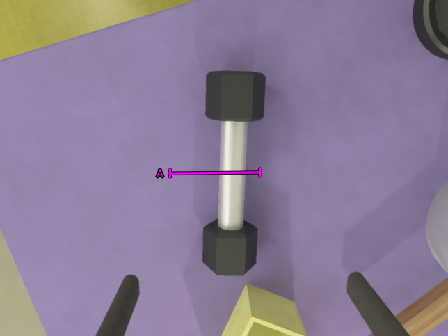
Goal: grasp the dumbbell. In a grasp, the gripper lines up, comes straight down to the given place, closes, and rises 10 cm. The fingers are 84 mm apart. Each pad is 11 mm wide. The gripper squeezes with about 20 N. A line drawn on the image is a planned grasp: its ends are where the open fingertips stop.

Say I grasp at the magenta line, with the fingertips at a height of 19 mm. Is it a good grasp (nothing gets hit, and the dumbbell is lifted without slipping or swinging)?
Yes
